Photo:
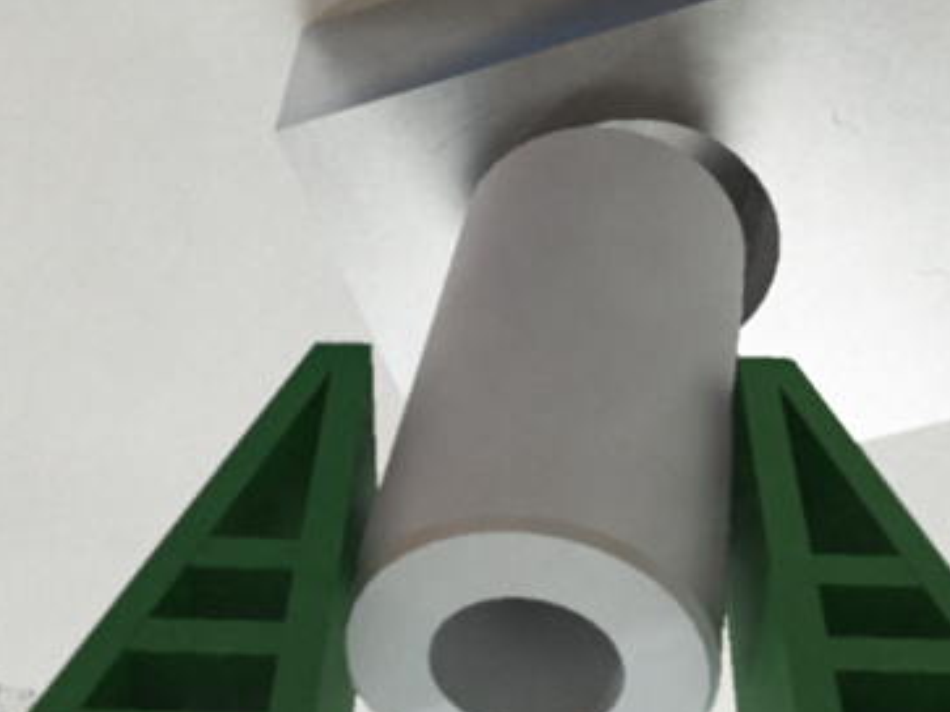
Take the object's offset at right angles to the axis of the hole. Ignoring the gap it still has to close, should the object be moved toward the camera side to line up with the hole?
No
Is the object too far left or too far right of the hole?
left
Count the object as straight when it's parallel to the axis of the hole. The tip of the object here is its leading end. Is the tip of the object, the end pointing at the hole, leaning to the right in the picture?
Yes
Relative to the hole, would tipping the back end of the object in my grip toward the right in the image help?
Yes
